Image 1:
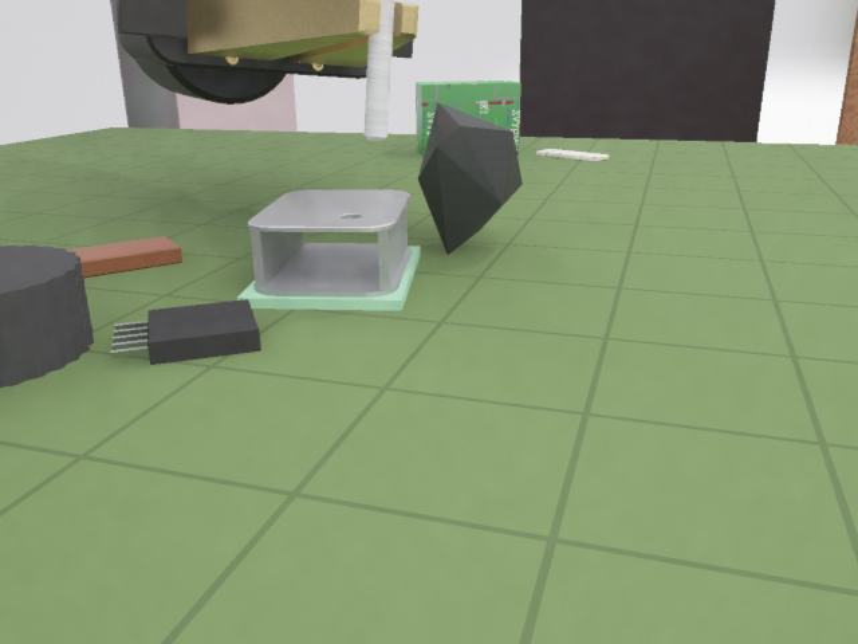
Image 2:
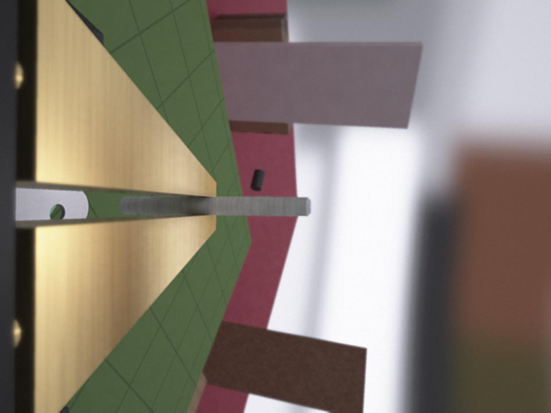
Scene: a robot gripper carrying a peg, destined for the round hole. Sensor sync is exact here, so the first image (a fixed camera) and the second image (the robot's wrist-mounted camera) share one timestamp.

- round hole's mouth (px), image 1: (351, 216)
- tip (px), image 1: (375, 139)
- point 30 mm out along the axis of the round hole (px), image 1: (346, 116)
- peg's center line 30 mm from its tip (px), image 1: (380, 32)
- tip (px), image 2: (122, 205)
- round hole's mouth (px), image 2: (57, 213)
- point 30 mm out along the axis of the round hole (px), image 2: (123, 221)
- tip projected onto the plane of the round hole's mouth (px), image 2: (73, 199)
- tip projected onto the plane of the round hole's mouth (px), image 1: (378, 218)
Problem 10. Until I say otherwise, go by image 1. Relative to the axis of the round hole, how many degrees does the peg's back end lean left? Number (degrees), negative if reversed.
-5.0
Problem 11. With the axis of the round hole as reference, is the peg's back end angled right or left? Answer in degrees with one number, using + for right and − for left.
5.0
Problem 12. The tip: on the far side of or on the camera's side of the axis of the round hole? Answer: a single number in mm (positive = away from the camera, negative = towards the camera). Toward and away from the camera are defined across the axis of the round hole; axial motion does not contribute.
-4.4
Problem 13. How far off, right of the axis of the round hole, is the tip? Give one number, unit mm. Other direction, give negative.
8.3
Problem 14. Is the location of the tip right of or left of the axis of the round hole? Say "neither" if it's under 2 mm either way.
right
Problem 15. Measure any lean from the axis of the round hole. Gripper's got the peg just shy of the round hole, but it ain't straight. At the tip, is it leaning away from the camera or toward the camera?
Toward
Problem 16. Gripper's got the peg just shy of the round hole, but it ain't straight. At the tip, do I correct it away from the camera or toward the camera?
Away
